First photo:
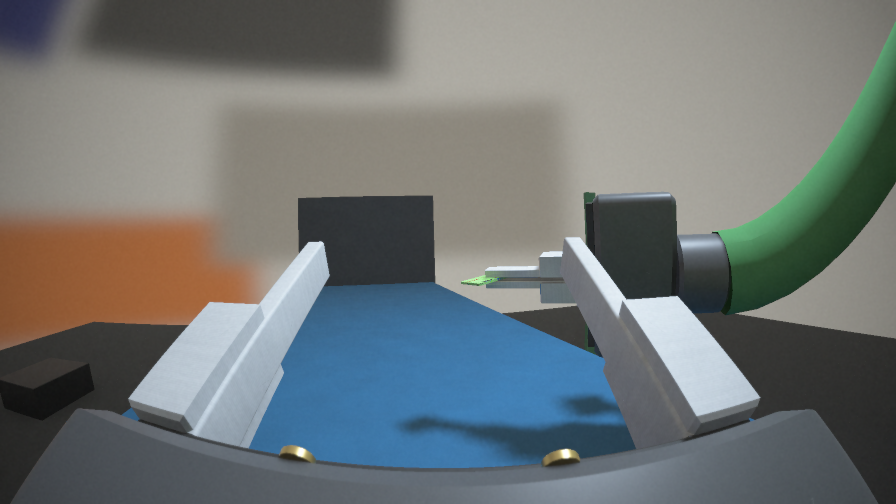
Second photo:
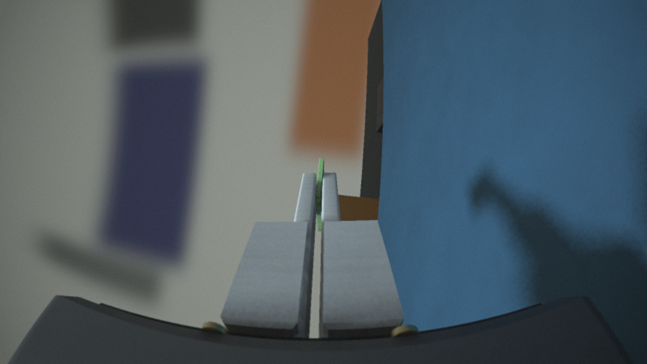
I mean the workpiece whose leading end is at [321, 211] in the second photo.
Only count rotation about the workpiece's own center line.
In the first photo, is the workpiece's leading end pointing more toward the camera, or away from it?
Toward
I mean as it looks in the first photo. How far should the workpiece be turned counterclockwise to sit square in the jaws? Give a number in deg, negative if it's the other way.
-4
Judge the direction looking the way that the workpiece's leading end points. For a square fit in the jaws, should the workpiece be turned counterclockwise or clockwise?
Counterclockwise
